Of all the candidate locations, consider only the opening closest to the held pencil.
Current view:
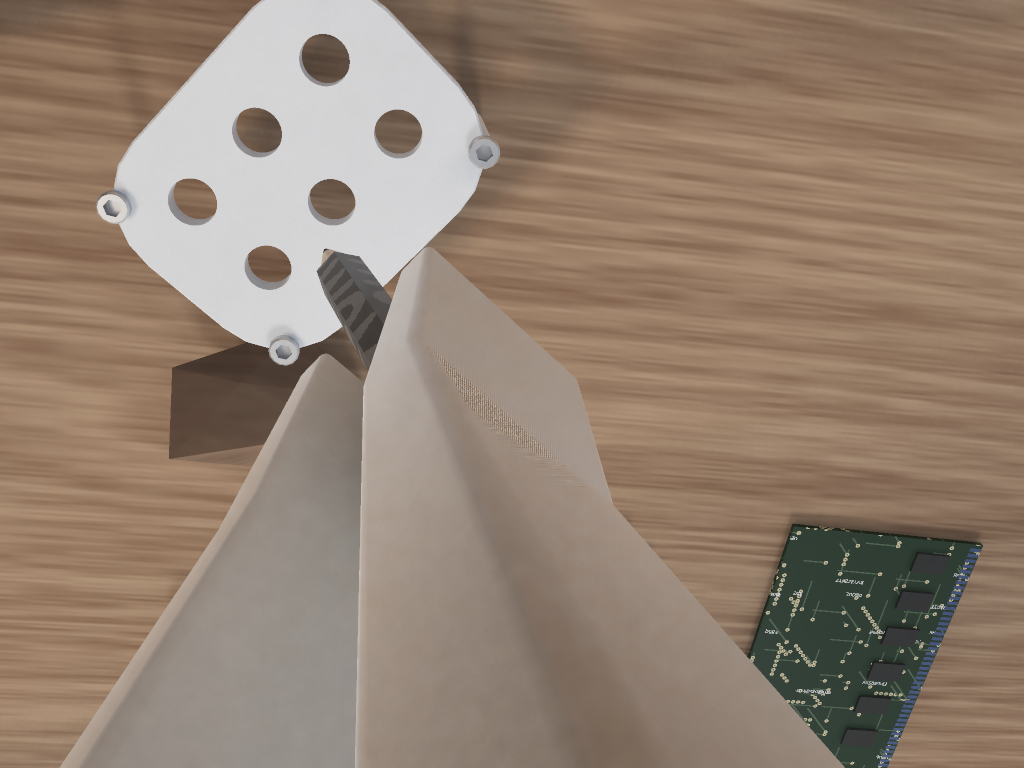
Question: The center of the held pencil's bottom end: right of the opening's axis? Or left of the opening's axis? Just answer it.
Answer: right

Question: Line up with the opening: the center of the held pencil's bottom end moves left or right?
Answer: left

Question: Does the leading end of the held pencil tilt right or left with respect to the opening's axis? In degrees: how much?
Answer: 14 degrees left

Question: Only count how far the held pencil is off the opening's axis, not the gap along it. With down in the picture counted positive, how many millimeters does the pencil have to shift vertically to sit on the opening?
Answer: -2 mm

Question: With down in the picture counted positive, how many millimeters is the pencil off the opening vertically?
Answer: 2 mm
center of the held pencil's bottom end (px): [325, 250]
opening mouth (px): [331, 202]
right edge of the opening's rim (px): [355, 201]
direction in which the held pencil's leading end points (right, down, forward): [-0.34, -0.38, 0.86]

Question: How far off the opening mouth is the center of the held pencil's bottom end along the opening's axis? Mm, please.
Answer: Unclear from nearly end-on: roughly 12 to 33 mm. A look from the side would settle it.
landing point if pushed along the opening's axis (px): [336, 210]
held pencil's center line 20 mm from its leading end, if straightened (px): [316, 286]
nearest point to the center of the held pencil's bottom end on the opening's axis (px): [319, 242]
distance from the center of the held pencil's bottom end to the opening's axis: 2 mm
